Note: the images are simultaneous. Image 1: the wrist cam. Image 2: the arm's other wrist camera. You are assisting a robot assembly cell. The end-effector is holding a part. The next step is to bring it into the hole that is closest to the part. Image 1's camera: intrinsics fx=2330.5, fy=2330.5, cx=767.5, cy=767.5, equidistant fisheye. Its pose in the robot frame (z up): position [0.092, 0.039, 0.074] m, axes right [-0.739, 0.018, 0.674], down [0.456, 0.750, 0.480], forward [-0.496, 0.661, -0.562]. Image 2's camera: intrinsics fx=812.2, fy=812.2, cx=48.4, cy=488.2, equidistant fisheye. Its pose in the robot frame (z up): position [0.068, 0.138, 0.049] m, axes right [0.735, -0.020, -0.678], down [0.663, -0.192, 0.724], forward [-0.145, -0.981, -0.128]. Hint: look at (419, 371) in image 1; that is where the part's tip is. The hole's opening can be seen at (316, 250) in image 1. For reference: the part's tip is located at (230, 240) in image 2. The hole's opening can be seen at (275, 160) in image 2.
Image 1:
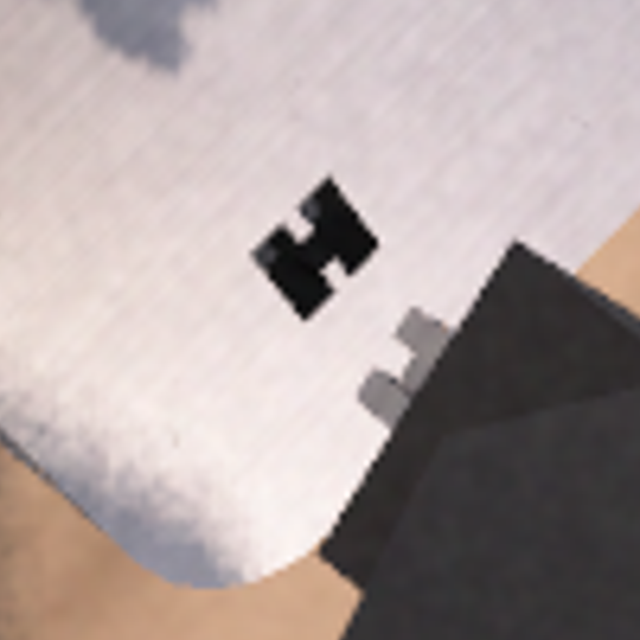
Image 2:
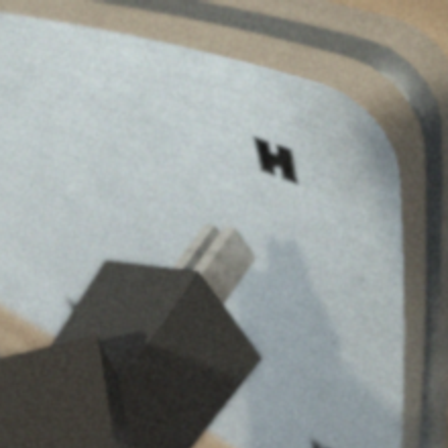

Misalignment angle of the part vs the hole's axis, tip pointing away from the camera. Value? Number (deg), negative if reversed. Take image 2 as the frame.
-1
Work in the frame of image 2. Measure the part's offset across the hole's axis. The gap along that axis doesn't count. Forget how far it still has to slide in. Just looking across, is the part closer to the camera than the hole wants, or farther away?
closer
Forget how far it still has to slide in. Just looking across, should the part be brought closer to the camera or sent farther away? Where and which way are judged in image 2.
farther away
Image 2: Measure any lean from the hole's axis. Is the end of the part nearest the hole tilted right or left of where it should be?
left
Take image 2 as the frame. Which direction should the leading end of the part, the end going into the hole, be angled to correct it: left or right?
right
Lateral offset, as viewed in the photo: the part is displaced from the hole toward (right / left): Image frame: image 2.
Right
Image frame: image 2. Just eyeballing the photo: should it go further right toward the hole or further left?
It should go further left.
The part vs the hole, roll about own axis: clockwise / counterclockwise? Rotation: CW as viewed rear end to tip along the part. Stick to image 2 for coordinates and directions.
Counterclockwise
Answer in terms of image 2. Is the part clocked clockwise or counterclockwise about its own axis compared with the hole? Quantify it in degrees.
Counterclockwise, 18°
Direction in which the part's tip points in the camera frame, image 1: [-0.57, -0.49, 0.65]
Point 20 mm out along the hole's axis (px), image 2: (129, 307)
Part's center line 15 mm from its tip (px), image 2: (130, 381)
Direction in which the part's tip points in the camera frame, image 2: [0.58, -0.81, 0.10]
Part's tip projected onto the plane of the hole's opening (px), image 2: (295, 174)
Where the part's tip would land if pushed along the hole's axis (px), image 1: (268, 275)
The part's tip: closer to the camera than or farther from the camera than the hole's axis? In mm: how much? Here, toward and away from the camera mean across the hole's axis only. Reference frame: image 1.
Closer, 1 mm
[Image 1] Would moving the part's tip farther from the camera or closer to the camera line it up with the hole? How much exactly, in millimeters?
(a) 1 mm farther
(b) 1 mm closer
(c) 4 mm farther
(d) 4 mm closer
a
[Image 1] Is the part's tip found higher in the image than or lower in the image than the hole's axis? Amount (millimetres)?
Lower, 2 mm
